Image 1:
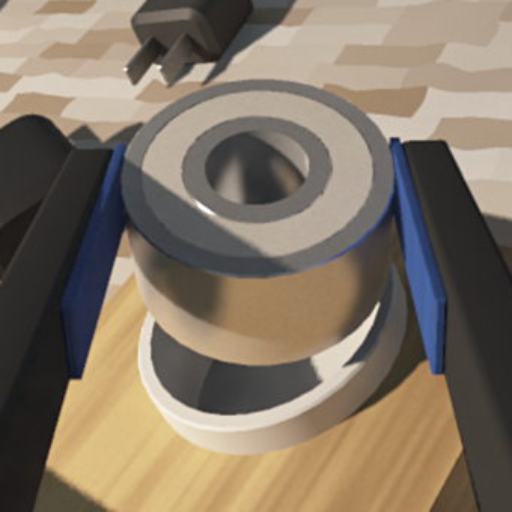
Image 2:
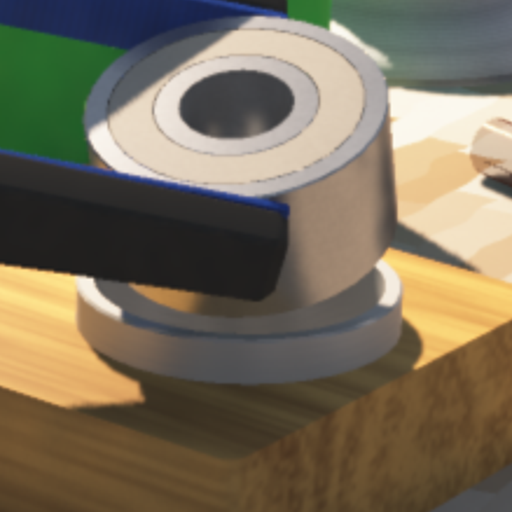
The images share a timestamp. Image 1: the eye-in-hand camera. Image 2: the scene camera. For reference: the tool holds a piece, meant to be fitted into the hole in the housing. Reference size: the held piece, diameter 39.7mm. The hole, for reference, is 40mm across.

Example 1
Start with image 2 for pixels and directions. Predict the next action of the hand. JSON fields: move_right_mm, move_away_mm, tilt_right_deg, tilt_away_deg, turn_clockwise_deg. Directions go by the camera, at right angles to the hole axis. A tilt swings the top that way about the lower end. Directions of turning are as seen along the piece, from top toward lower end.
{"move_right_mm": -1.1, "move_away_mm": 3.8, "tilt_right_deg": 7, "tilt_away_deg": 19, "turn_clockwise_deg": 0}
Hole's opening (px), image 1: [262, 307]
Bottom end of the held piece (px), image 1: [261, 254]
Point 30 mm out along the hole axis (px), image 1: [187, 171]
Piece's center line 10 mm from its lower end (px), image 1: [259, 210]
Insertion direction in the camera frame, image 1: [0.38, 0.79, 0.48]
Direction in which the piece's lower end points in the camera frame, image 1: [0.05, 0.78, 0.63]
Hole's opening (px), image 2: [240, 279]
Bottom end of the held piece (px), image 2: [250, 220]
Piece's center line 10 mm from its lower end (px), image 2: [243, 161]
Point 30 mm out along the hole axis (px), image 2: [246, 68]
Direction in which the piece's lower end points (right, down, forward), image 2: [0.01, 0.72, 0.69]
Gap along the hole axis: 10.0 mm
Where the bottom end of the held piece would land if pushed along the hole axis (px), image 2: [248, 289]
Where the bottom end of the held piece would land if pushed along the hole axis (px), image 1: [284, 296]
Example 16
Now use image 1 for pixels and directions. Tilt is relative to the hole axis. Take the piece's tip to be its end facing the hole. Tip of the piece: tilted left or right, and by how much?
Left by 15°
